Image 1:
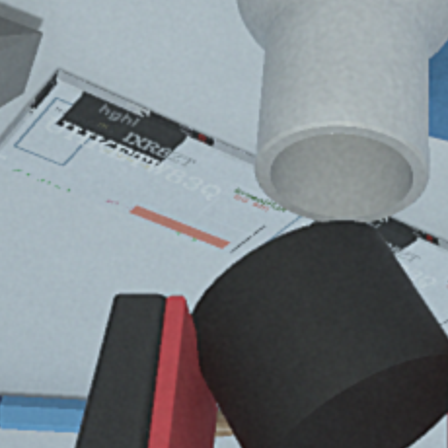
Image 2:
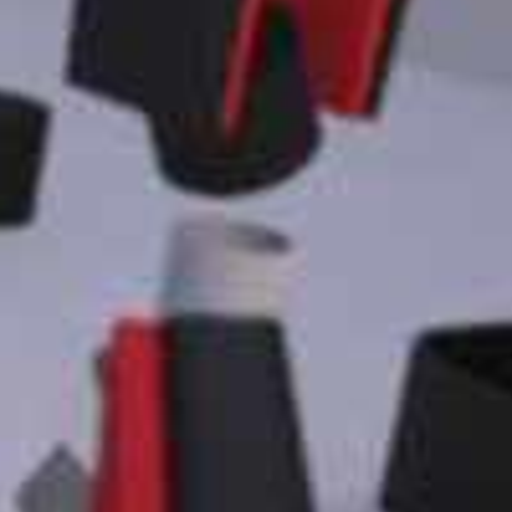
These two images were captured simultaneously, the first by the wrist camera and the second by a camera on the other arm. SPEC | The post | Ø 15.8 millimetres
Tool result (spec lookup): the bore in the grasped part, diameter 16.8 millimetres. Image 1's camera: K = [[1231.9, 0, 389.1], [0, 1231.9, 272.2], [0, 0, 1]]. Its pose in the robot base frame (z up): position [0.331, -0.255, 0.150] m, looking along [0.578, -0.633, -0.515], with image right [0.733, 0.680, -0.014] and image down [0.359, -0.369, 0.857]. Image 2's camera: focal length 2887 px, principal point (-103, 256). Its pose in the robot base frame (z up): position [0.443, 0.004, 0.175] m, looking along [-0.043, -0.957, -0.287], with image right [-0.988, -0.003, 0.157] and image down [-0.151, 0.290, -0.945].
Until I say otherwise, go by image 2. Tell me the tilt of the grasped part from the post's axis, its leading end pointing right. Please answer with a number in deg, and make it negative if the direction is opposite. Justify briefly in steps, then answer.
Leading end at (238, 148)
10 mm back along its center line: (224, 81)
If it were straight, that would be at (254, 68)
The difference has a component of 26.8 px left
At about 8.43 px/mm, that's 26.8 / 8.43 = 3.2 mm
Its rear end leans asin(3.2 / 10) = 19° that way, so its leading end points right
So: 19
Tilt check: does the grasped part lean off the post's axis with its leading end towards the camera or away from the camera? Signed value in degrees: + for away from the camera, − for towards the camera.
24
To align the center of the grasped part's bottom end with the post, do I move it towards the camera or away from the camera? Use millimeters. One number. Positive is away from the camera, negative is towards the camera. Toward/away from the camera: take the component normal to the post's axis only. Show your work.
Image 2: leading end at (238, 148), post at (236, 235)
Image 1: leading end at (286, 293), post at (341, 177)
Let g be the gap along the axis, d the offset away from image 2's camera, and s the offset to the right in image 2
s ≈ -1.8 mm
In image 2 it looks 10.3 mm out along the axis: 0.97 g + 0.26 d = 10.3
In image 1 it looks -4.6 mm across the axis (right is positive): -0.75 d - 0.66 s = -4.6
Solving: g = 8.5 mm, d = 7.7 mm
So: -7.7
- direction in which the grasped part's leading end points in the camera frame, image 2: [0.24, 0.78, 0.58]
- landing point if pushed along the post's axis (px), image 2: (225, 215)
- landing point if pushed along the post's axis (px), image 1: (291, 215)
